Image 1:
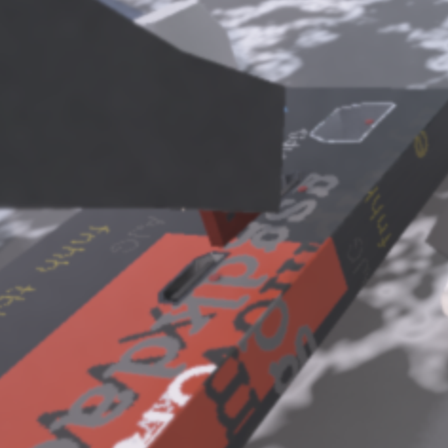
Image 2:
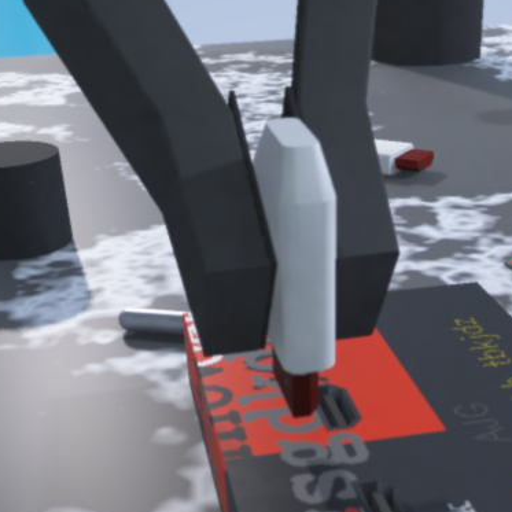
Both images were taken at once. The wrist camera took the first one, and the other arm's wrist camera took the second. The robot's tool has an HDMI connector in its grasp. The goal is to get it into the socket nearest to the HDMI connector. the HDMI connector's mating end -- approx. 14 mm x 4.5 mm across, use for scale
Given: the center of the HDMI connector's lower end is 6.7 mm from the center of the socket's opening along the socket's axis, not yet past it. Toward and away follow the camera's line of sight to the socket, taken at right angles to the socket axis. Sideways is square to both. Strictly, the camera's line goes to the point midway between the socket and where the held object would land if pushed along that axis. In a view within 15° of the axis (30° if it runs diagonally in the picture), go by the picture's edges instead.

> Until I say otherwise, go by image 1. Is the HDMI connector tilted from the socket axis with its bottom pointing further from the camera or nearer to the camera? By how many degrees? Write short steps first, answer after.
If it were straight, the HDMI connector would be seen about 62° from end-on
It's seen about 65° from end-on
Its top leans 65 - 62 = 3° further from the camera, so its bottom points nearer to the camera
=> 3 deg nearer
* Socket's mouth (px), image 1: (190,276)
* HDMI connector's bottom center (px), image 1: (236,227)
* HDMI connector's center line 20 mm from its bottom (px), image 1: (203,126)
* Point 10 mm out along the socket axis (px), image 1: (171,231)
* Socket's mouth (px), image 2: (334,405)
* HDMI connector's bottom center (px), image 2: (296,393)
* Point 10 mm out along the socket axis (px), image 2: (334,350)
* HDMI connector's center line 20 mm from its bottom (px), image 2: (294,274)
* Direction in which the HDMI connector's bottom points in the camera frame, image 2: [0.01, 0.81, 0.58]
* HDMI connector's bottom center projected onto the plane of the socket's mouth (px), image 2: (298,431)
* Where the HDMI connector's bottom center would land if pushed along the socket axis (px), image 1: (247,257)

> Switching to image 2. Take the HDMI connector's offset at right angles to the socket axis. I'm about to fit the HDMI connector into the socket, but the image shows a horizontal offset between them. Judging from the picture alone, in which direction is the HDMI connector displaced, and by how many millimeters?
Left, 6.1 mm.

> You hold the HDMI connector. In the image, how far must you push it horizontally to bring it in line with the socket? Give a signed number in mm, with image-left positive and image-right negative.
-6.1 mm
